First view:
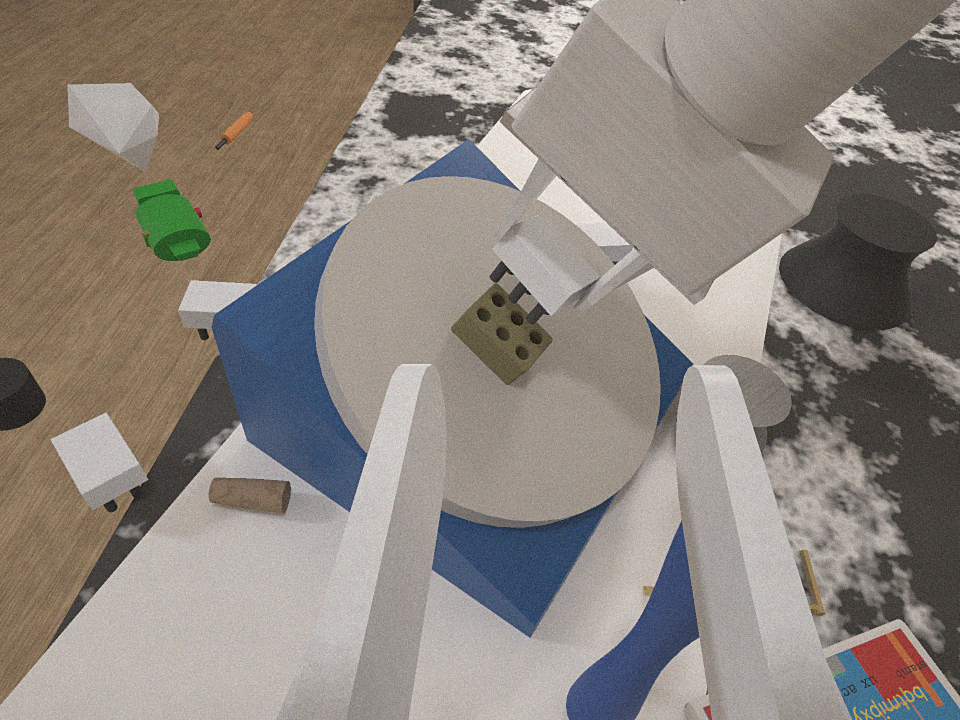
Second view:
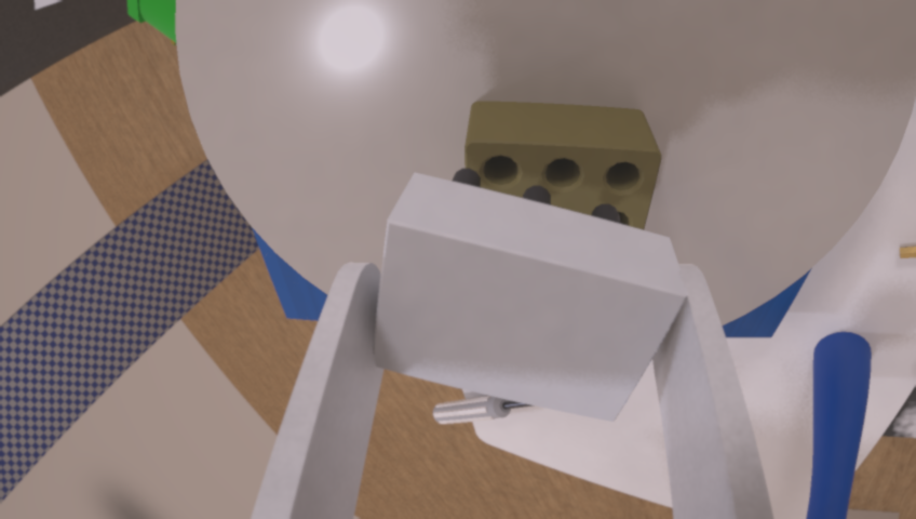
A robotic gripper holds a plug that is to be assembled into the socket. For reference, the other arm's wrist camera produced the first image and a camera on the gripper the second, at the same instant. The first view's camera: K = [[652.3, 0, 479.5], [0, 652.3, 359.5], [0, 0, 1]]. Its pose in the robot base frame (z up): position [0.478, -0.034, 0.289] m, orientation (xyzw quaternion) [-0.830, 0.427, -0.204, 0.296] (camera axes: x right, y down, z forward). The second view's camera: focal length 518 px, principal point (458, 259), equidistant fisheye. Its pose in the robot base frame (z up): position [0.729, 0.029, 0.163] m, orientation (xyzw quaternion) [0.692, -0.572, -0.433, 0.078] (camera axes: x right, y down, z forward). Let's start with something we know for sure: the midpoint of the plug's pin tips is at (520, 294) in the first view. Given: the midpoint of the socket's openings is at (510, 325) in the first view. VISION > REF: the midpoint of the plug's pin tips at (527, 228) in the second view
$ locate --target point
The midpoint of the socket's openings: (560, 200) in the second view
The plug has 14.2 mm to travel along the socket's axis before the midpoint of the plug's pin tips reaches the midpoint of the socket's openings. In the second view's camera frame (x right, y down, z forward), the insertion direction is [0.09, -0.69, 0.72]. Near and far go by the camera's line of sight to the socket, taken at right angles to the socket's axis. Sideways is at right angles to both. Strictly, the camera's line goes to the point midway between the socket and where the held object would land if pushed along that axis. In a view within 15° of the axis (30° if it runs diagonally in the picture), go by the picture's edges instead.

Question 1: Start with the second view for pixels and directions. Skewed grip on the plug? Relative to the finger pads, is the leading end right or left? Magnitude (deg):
3 deg right

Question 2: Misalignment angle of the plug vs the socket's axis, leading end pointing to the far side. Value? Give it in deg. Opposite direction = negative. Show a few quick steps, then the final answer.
If it were straight, the plug would be seen about 40° from end-on
It's seen about 30° from end-on
Its back end leans 40 - 30 = 10° to the near side, so its leading end points to the far side
Final answer: 10

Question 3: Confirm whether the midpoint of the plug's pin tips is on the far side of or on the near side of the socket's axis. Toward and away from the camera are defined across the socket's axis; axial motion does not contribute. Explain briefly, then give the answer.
The second view: leading end at (527, 228), socket at (560, 200)
The first view: leading end at (520, 294), socket at (510, 325)
Let g be the gap along the axis, d the offset away from the second view's camera, and s the offset to the right in the second view
s ≈ -6.3 mm
In the second view it looks 4.3 mm out along the axis: 0.6 g + 0.8 d + 0.04 s = 4.3
In the first view it looks 12.2 mm out along the axis: 0.65 g - 0.75 d + 0.13 s = 12.2
Solving: g = 14.3 mm, d = -5.0 mm
Final answer: Near side

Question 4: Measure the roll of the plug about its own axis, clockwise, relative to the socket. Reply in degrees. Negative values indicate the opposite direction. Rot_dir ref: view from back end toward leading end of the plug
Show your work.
Across its leading end, its midline runs from (451, 209) to (602, 247)
Matched to the socket, that would run from (450, 222) to (606, 234)
So it's rolled about 11° clockwise
Final answer: 11

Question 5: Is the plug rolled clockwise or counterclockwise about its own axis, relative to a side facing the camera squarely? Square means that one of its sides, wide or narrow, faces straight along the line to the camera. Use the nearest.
Clockwise

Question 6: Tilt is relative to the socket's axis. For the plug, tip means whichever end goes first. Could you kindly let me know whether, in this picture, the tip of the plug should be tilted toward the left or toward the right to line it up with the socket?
The tip should be tilted toward the left.

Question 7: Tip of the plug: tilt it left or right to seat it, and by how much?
Left by 3°

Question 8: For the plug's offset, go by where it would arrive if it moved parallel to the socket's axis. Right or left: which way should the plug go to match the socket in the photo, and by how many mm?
Right, 6.3 mm

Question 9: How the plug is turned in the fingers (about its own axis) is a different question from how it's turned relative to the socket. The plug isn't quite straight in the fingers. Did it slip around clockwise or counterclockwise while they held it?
It slipped around clockwise, 14 degrees.
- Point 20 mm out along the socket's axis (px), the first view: (533, 304)
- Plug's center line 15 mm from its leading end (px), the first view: (538, 272)
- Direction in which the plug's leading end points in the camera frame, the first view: [-0.47, 0.54, 0.69]
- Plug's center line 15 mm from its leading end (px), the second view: (523, 278)
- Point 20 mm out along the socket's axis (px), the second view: (566, 271)
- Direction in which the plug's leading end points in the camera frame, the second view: [0.16, -0.55, 0.82]
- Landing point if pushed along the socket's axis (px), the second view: (526, 181)
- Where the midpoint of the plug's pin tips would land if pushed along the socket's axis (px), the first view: (505, 309)
